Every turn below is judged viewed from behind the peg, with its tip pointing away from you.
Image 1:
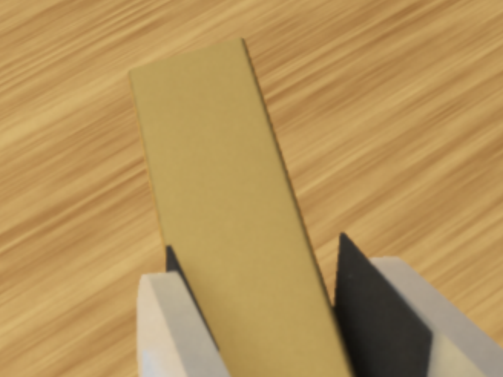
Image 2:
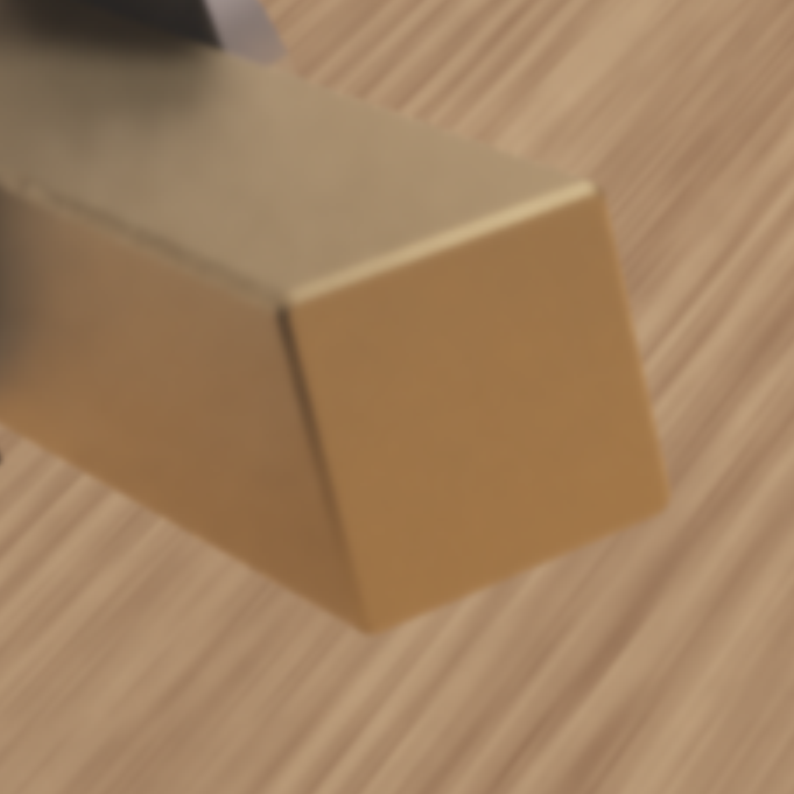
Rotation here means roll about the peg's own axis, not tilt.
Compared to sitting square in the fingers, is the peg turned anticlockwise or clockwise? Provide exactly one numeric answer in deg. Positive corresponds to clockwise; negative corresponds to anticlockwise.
-14
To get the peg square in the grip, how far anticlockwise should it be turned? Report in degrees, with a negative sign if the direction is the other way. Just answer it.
-14
